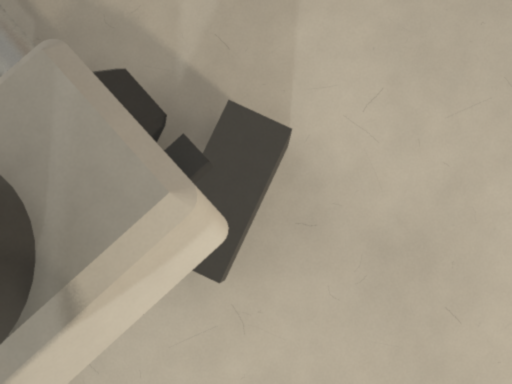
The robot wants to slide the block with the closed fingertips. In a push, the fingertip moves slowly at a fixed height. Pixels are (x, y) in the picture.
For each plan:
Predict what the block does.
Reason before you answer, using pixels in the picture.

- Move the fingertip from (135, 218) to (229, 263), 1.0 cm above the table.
Center of mass: (226, 195)
Looking along the push, its line passes 2.7 cm right of the center of mass.
Pushing on the right turns it counterclockwise.
Answer: It slides, and turns counterclockwise by about 45° (seen from above).
